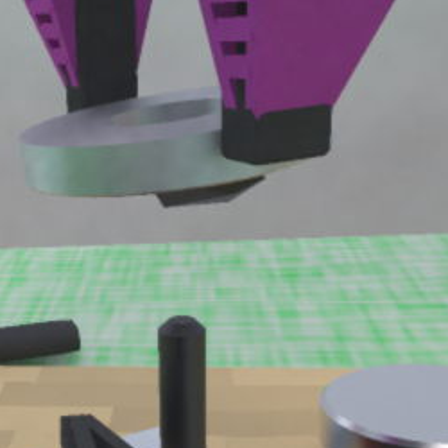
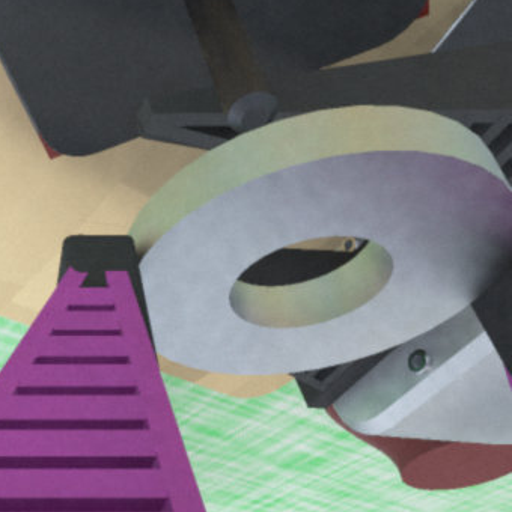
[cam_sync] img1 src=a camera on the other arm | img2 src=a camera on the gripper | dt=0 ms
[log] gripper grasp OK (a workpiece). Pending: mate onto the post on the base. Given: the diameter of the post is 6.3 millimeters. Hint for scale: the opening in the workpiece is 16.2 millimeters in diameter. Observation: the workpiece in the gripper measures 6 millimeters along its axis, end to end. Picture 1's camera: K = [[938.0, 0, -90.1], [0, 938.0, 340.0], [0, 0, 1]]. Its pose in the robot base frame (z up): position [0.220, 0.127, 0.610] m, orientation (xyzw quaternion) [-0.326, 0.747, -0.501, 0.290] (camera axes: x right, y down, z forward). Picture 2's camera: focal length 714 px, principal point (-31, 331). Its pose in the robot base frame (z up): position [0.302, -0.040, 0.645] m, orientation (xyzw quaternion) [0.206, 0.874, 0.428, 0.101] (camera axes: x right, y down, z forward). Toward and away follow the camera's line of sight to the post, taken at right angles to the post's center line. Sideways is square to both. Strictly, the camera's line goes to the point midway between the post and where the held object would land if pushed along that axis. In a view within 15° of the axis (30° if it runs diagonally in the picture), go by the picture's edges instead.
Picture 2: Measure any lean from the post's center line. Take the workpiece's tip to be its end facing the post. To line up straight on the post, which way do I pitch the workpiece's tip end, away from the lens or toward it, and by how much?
Away from the lens, 3°
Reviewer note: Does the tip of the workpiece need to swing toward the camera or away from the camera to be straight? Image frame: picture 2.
The tip needs to swing 3° away from the camera.
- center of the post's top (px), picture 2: (255, 119)
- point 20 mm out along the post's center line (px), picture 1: (179, 172)
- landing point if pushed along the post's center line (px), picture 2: (248, 123)
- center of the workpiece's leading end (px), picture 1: (172, 158)
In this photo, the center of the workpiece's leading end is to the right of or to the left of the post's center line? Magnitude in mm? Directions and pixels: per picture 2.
left, 1 mm
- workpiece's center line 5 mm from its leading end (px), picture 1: (169, 119)
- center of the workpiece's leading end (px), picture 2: (295, 242)
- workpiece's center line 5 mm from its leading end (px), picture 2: (306, 278)
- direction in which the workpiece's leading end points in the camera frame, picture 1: [0.18, 0.93, 0.33]
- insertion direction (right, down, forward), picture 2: [0.00, -0.79, 0.61]
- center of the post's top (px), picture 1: (181, 319)
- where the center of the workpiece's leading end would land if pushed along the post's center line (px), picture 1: (175, 318)
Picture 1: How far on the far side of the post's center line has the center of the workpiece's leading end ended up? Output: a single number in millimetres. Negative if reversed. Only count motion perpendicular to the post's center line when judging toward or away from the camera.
0
